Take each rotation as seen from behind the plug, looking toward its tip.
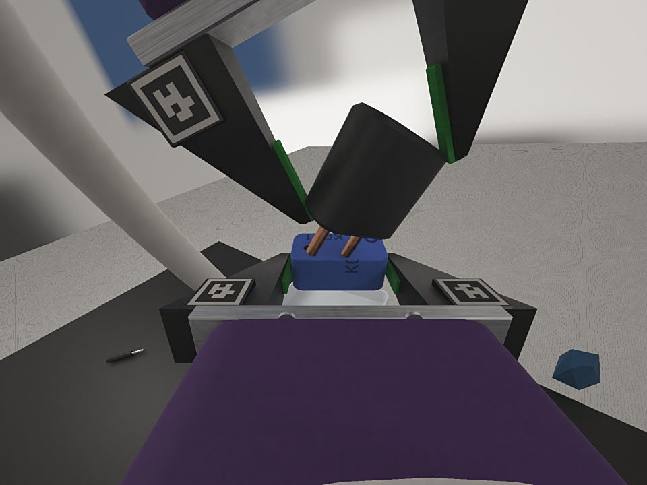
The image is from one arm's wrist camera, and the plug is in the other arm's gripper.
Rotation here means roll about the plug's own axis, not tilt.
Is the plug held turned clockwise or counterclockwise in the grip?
Counterclockwise
